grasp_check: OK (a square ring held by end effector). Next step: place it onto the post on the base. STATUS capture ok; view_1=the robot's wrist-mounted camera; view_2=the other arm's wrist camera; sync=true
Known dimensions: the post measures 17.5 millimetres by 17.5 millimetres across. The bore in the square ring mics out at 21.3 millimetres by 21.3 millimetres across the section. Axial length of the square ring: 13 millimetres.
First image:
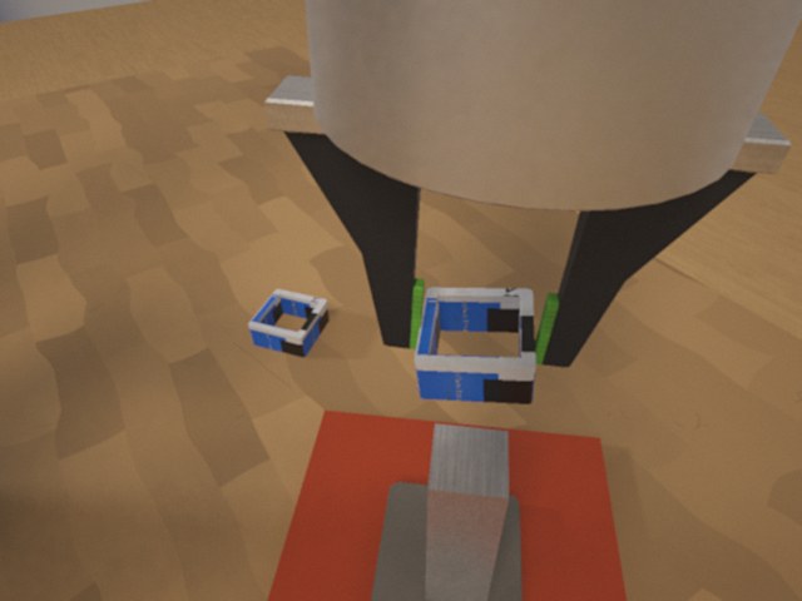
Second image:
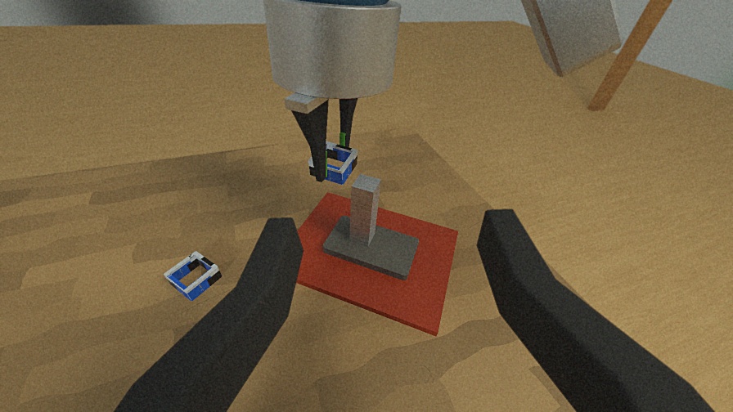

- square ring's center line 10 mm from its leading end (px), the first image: [476, 333]
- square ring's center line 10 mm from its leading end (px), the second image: [333, 158]

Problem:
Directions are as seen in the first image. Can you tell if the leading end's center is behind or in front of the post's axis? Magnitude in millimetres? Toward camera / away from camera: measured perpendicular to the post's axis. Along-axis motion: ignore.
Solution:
behind, 27.1 mm

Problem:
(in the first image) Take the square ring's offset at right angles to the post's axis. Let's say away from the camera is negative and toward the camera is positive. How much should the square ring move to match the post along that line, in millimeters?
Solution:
+27.1 mm
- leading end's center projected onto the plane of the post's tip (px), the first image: [476, 370]
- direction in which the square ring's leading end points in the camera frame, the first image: [0.11, 0.75, 0.65]
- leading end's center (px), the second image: [334, 169]
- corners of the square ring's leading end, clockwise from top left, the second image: [326, 154], [357, 163], [342, 185], [309, 175]
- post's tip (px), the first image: [469, 458]
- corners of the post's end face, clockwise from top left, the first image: [435, 423], [507, 431], [508, 498], [427, 489]
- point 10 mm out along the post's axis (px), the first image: [472, 432]
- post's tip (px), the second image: [366, 182]

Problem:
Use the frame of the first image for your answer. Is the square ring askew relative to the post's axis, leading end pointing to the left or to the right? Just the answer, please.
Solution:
right

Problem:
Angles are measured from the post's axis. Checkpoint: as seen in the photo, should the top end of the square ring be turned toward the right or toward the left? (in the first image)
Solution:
right
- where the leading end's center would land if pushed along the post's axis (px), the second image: [334, 173]
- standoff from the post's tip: 4.0 mm

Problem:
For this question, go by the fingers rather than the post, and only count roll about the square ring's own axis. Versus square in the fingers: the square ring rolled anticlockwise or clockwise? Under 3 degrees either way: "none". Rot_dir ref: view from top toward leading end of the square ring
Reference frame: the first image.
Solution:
none
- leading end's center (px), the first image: [477, 360]
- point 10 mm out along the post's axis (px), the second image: [367, 172]
